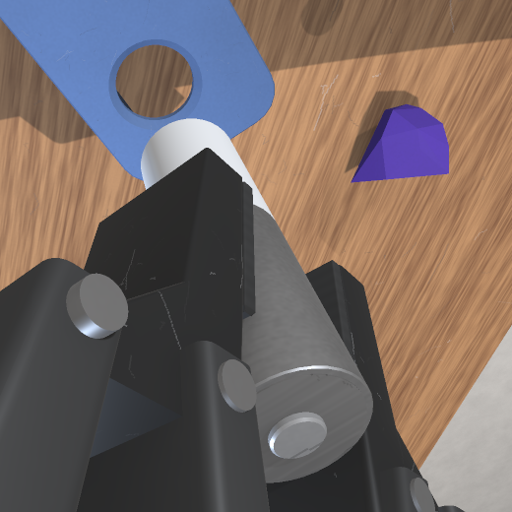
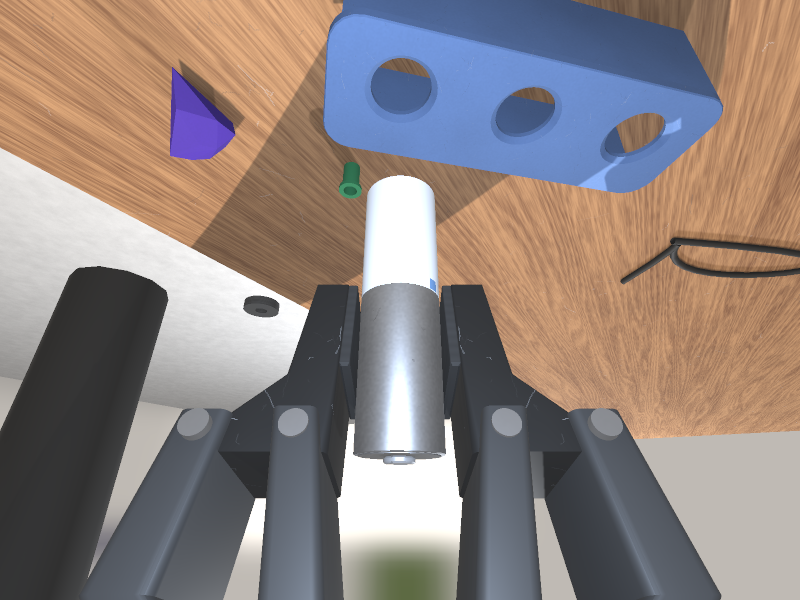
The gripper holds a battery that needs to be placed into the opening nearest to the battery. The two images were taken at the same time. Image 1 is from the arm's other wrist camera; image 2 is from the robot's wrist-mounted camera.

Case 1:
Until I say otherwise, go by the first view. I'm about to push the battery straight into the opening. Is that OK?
Yes. It's lined up and straight, so slide it straight in.
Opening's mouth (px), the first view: (156, 86)
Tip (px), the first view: (188, 162)
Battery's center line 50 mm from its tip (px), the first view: (258, 337)
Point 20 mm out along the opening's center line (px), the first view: (168, 117)
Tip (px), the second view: (400, 199)
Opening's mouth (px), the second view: (401, 92)
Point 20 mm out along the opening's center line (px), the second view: (400, 136)
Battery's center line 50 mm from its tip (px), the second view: (399, 381)
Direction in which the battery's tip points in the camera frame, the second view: [0.00, -0.90, 0.44]
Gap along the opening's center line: 43.1 mm
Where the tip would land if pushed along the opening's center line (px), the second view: (401, 93)
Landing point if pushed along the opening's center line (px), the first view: (157, 85)
